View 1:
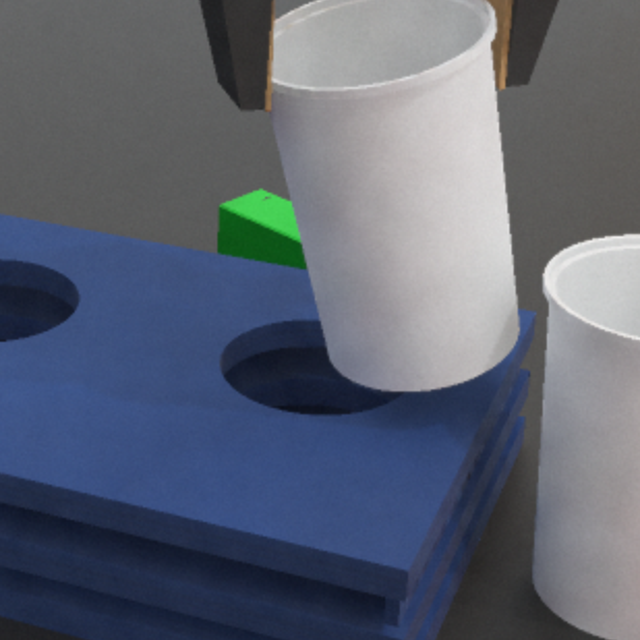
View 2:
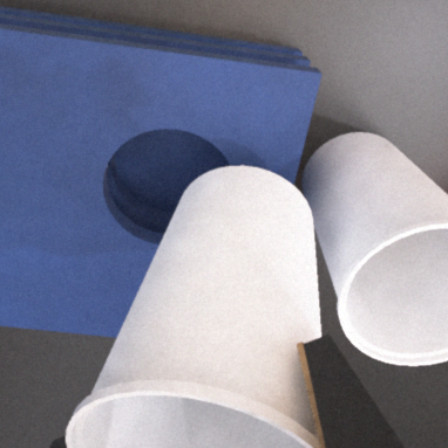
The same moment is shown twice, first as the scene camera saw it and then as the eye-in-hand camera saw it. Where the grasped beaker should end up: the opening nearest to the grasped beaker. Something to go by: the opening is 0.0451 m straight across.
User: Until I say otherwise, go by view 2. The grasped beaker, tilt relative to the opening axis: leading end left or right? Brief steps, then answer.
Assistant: Leading end at (243, 223)
50 mm back along its center line: (218, 359)
If it were straight, that would be at (262, 346)
The difference has a component of 43.0 px left
At about 4.47 px/mm, that's 43.0 / 4.47 = 9.6 mm
Its tail end leans asin(9.6 / 50) = 11° that way, so its leading end points right
Final answer: Right
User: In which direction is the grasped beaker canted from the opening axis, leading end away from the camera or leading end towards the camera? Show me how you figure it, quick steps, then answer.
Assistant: Leading end at (243, 223)
50 mm back along its center line: (218, 359)
If it were straight, that would be at (262, 346)
The difference has a component of 17.4 px away from the camera
At about 3.24 px/mm, that's 17.4 / 3.24 = 5.4 mm
Its tail end leans asin(5.4 / 50) = 6° that way, so its leading end points towards the camera
Final answer: Towards
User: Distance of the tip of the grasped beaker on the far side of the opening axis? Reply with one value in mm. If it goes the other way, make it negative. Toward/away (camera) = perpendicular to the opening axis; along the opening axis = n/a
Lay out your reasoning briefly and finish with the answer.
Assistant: View 2: leading end at (243, 223), opening at (169, 190)
View 1: leading end at (422, 336), opening at (316, 365)
Let g be the gap along the axis, d the offset away from view 2's camera, and s the offset to the right in view 2
s ≈ 24.2 mm
In view 2 it looks 7.2 mm out along the axis: 0.48 g + 0.86 d - 0.14 s = 7.2
In view 1 it looks 7.8 mm out along the axis: 0.87 g - 0.48 d - 0.07 s = 7.8
Solving: g = 13.5 mm, d = 4.8 mm
Final answer: 4.8
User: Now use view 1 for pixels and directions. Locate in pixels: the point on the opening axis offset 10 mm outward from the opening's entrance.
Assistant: (318, 327)
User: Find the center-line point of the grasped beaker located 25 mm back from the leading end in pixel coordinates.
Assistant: (406, 240)
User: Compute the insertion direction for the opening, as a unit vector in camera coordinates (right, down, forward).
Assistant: [0.01, 0.91, 0.41]
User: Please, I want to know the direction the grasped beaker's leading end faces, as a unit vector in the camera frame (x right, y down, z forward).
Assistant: [0.22, 0.86, 0.45]
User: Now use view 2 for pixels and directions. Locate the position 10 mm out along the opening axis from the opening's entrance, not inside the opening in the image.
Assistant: (167, 205)
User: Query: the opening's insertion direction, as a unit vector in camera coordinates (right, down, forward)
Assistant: [0.00, -0.43, 0.90]
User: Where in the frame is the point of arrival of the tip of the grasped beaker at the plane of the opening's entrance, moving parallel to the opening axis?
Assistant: (240, 201)
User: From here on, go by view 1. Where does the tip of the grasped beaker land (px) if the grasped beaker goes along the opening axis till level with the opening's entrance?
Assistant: (418, 388)
